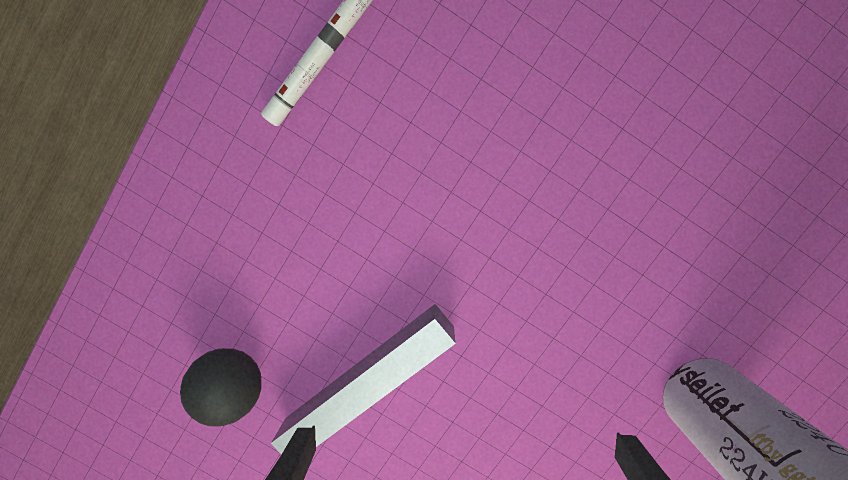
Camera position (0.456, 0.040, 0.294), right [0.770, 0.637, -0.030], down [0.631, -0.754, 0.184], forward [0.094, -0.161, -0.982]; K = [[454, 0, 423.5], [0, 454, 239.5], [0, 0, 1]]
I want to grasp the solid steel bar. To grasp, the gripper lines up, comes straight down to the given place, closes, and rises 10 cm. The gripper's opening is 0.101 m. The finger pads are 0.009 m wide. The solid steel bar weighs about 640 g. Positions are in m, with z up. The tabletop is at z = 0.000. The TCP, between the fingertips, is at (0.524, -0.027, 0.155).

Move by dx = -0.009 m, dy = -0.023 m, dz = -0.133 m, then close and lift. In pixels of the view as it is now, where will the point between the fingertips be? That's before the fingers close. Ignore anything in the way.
(418, 327)

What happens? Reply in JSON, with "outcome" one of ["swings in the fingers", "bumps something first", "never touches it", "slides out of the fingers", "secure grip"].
{"outcome": "slides out of the fingers"}
